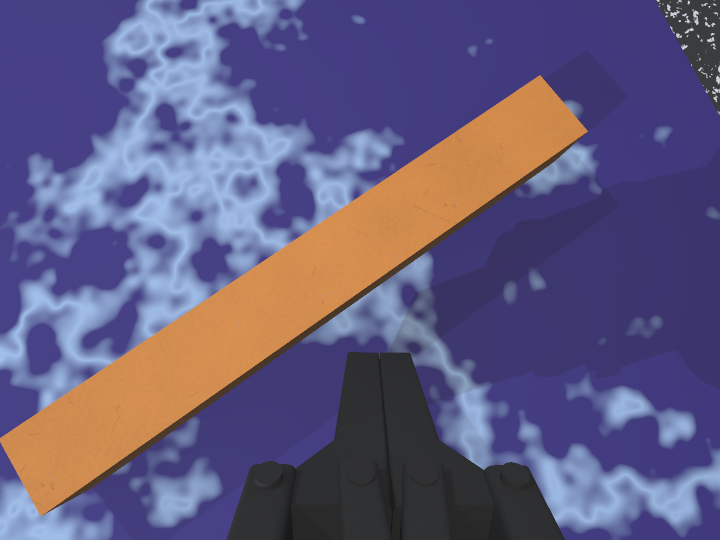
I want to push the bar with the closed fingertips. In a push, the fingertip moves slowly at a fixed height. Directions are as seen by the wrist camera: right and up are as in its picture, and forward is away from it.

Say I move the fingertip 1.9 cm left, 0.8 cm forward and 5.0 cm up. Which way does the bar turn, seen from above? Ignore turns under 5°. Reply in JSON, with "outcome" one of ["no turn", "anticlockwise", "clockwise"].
{"outcome": "anticlockwise"}

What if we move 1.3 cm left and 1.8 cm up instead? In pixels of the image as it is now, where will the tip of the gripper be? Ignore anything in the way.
(329, 321)
